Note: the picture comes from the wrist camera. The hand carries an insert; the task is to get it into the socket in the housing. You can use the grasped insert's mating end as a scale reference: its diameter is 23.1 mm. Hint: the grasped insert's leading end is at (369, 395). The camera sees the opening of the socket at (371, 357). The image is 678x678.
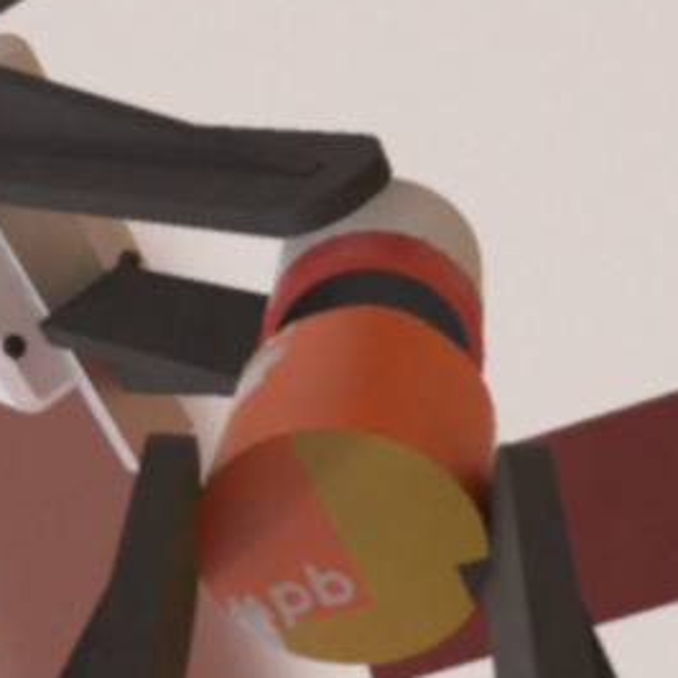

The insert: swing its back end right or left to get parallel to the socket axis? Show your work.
Leading end at (369, 395)
20 mm back along its center line: (348, 503)
If it were straight, that would be at (359, 504)
The difference has a component of 11.5 px left
At about 10.29 px/mm, that's 11.5 / 10.29 = 1.1 mm
Its back end leans asin(1.1 / 20) = 3° that way, so its leading end points right
Answer: Right
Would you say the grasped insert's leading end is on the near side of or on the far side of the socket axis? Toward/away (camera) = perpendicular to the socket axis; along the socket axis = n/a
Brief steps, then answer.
Leading end at (369, 395), socket at (371, 357)
Gap along the axis ≈ 21.2 mm
Pushed straight in, it lands at (378, 302)
Its miss has a component of 55.4 px to the near side
Scale that way ≈ 7.18 px/mm
Offset = 55.4 / 7.18 = 7.7 mm
Answer: Near side
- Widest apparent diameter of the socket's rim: 189 px
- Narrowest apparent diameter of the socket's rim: 163 px
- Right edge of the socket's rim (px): (466, 366)
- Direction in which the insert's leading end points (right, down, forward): [0.16, -0.57, 0.81]
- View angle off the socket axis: 31 degrees
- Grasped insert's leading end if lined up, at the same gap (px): (362, 453)
